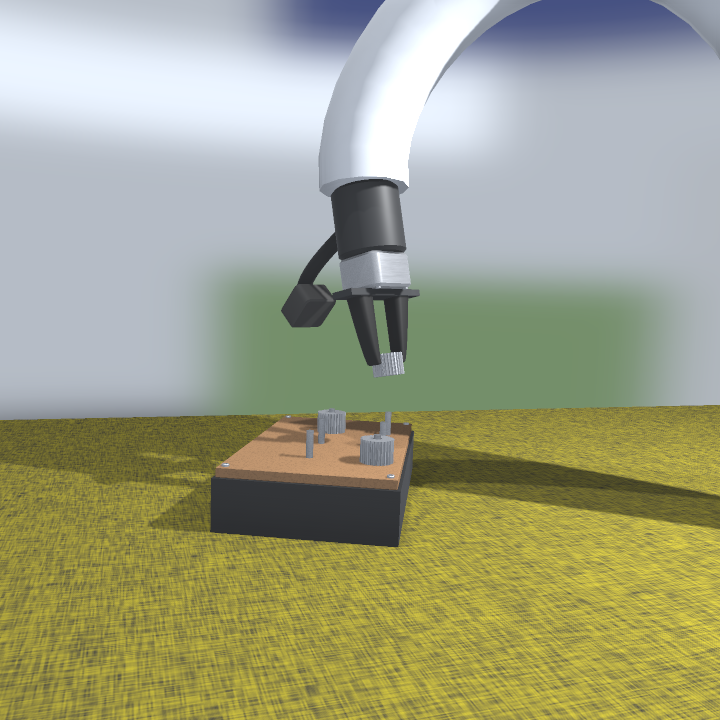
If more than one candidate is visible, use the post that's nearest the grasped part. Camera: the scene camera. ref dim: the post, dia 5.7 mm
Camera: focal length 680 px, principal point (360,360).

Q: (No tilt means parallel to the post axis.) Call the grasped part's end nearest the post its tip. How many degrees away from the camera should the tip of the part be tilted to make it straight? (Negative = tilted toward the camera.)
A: 7.7°
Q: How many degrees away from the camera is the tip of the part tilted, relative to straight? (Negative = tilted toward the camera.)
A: -7.7°
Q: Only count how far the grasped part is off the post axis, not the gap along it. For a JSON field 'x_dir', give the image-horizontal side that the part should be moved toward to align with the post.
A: left
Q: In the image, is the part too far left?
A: No
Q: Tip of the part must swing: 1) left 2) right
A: 1
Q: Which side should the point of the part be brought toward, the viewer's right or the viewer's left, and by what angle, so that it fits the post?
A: The viewer's left, 9.8°
